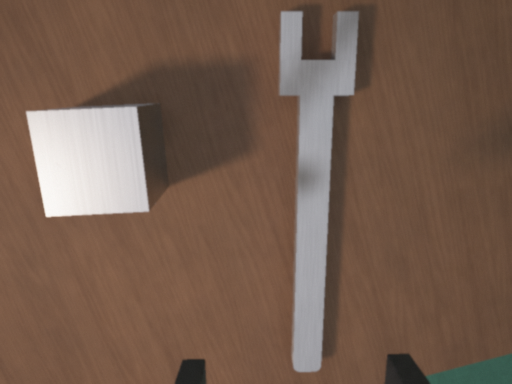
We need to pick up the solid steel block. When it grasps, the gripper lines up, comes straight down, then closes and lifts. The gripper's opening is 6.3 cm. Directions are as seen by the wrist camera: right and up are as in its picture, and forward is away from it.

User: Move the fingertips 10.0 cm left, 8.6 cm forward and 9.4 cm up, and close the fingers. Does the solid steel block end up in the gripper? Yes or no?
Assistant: Yes

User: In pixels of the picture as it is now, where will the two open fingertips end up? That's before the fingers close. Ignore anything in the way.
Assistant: [49, 140] and [160, 138]

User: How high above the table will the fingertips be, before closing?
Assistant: 3.2 cm

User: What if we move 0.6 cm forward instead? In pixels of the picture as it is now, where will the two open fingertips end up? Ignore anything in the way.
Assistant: [208, 370] and [380, 366]

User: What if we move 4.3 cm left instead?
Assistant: [81, 378] and [262, 373]

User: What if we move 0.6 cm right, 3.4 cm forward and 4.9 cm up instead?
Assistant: [231, 228] and [374, 225]

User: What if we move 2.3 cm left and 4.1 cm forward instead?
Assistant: [168, 334] and [306, 331]
